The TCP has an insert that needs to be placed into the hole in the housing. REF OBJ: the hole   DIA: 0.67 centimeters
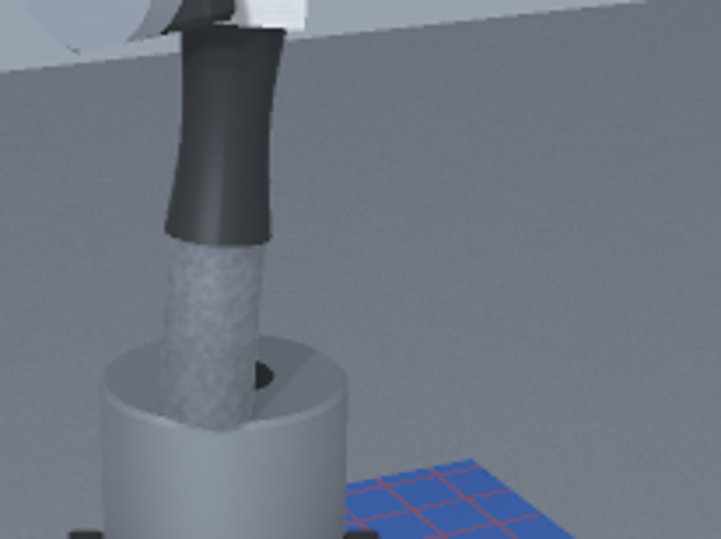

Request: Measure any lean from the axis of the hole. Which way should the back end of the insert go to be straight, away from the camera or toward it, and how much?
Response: Toward the camera, 4 degrees.
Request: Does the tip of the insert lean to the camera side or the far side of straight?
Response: It leans to the camera side, by 4°.
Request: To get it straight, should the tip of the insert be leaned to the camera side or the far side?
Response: Lean it 4° to the far side.
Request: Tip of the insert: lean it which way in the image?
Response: Right
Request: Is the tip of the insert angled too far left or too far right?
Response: Too far left
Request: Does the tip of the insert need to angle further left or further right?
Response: Further right
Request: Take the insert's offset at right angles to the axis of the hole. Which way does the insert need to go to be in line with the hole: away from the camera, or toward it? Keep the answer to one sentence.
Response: It needs to go away from the camera.
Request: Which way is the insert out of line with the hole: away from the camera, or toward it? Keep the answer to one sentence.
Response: It is out of line toward the camera.
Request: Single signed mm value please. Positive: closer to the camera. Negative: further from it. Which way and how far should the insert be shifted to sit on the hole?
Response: -7.1
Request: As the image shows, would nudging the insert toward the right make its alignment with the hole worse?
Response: No
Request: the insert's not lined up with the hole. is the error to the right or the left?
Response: to the left
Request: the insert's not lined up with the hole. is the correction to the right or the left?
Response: to the right
